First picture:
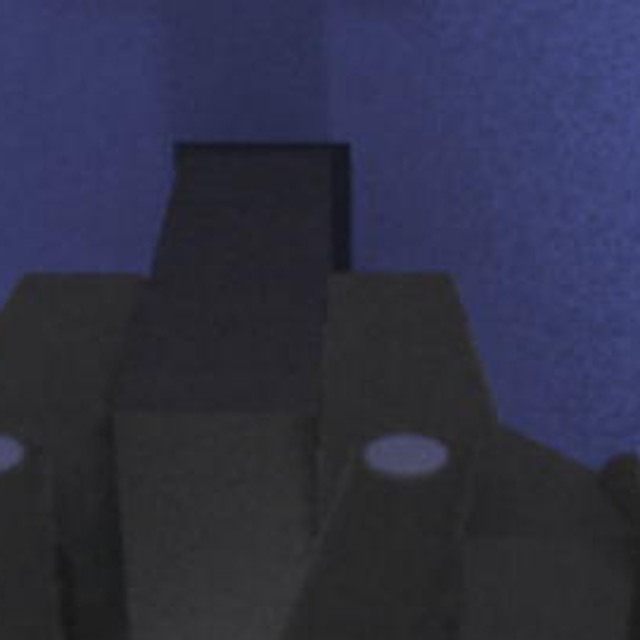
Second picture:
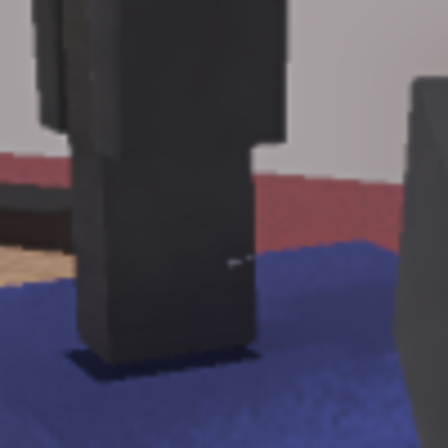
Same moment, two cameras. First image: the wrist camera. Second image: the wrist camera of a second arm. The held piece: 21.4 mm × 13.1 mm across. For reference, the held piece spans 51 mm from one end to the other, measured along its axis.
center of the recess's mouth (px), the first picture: (266, 269)
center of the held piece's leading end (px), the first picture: (259, 265)
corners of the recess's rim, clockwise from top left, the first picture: (173, 142), (351, 142), (352, 387), (186, 387)
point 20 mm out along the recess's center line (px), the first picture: (253, 361)
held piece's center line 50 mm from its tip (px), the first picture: (223, 555)
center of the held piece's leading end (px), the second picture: (166, 341)
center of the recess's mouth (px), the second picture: (161, 355)
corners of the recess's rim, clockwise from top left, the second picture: (60, 352), (218, 329), (265, 358), (98, 383)
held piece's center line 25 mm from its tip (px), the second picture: (160, 162)
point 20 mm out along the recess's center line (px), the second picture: (156, 213)
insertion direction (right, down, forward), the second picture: [0.03, 0.97, 0.25]
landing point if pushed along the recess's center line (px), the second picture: (167, 353)
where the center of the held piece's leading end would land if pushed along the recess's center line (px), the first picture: (260, 258)

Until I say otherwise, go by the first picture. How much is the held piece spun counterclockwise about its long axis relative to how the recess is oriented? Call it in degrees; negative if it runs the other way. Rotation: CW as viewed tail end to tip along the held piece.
0

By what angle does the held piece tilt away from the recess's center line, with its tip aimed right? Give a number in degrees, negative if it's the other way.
0

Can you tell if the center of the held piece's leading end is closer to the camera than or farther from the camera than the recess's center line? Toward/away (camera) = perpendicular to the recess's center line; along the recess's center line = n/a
closer

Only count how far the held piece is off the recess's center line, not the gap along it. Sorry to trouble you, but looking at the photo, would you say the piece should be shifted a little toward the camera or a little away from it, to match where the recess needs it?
away

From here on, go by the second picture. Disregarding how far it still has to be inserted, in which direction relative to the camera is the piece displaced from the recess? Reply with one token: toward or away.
away

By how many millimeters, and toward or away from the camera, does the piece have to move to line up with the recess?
0.8 mm toward the camera.
